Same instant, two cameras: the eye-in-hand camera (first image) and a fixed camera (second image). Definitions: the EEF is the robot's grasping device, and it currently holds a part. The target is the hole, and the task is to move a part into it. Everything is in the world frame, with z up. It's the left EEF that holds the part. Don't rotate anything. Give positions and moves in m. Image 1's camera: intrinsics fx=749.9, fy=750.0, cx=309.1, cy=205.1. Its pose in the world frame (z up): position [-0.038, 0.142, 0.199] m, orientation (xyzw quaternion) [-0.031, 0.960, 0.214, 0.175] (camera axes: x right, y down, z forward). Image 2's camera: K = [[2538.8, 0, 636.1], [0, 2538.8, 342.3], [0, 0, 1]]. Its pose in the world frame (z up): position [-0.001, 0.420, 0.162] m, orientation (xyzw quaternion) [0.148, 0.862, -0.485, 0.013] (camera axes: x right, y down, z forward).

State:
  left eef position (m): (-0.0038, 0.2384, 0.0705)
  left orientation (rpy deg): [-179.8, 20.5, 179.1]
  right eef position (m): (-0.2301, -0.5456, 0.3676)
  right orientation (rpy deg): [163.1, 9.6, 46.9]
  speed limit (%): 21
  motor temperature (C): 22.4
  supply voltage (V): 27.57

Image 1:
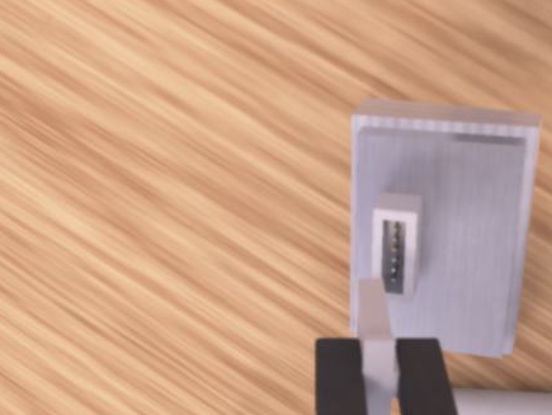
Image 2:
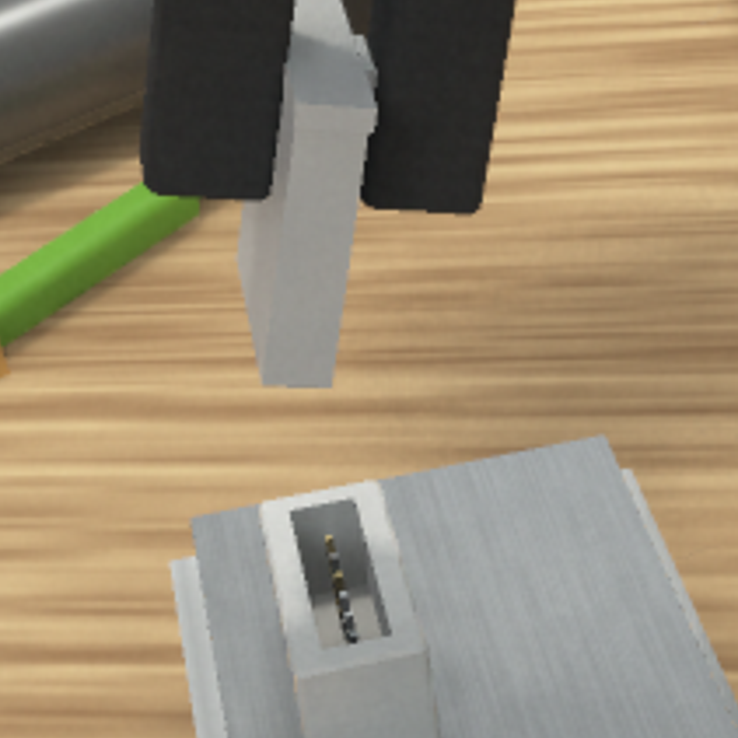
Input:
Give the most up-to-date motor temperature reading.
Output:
22.4 C
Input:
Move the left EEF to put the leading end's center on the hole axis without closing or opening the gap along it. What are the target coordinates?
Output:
(-0.0051, 0.2368, 0.0704)
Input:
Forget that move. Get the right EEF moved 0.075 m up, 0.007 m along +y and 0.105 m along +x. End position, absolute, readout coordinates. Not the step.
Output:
(-0.1251, -0.5386, 0.4426)
